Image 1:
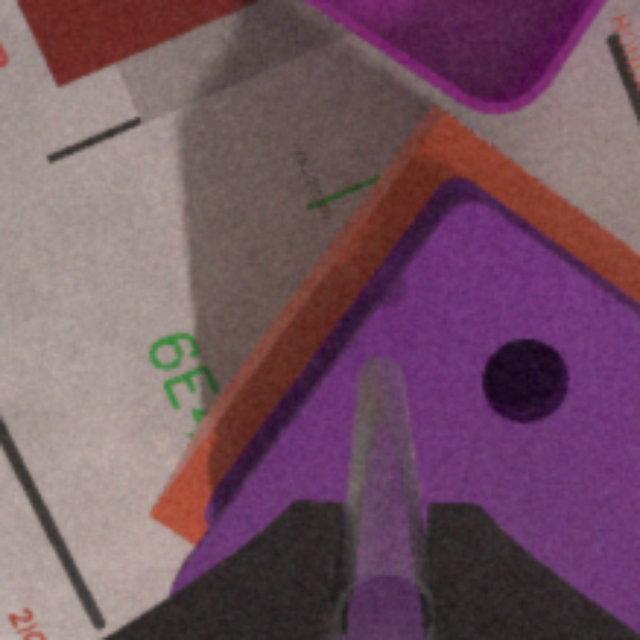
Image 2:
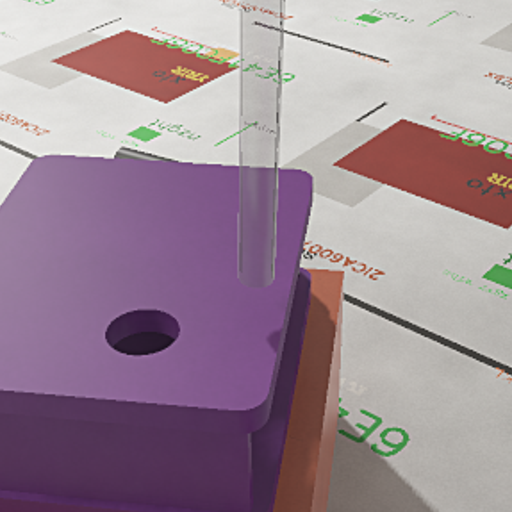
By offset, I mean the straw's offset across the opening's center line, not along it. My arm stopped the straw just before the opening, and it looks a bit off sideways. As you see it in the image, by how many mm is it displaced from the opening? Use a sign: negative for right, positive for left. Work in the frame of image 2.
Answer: -23.3 mm
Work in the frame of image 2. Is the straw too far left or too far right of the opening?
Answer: right
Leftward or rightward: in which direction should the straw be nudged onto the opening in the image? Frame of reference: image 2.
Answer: Leftward
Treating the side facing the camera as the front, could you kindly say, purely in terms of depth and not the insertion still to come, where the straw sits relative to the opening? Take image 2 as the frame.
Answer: Behind it
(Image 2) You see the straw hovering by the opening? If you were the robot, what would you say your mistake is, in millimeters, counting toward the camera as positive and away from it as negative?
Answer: -6.4 mm
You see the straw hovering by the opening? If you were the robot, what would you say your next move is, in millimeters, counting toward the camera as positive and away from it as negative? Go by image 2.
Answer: +6.4 mm
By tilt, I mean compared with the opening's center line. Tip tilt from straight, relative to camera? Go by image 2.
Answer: 7.0° away from the camera.
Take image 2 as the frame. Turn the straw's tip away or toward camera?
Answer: toward
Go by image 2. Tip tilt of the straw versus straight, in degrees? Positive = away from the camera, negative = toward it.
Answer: +7.0°
